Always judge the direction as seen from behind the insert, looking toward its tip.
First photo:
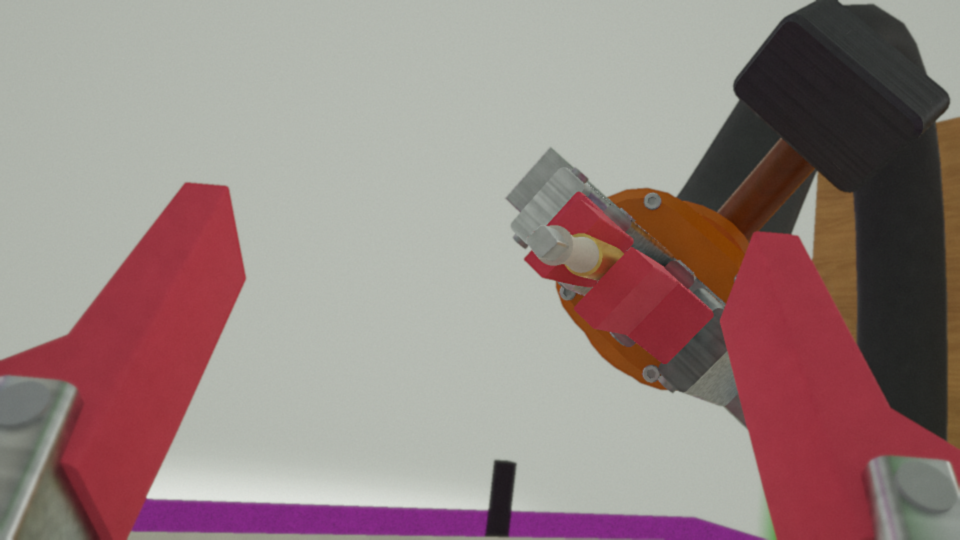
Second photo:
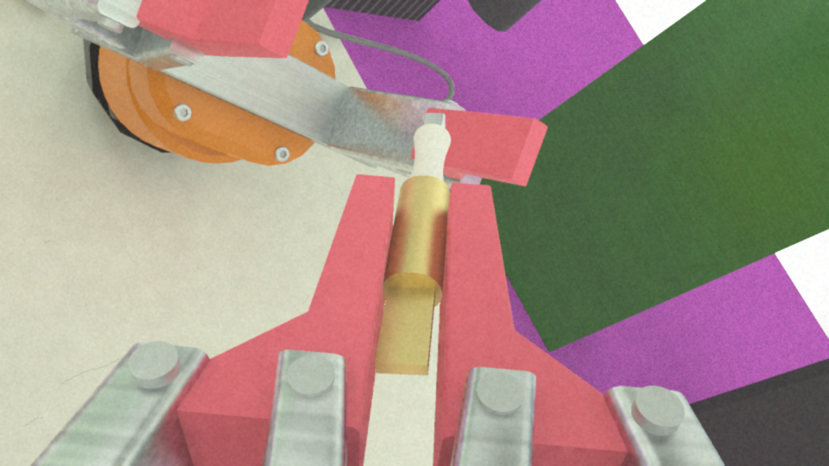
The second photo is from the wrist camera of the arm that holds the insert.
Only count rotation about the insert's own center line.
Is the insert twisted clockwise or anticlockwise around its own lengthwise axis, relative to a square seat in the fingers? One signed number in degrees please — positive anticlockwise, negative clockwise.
+6
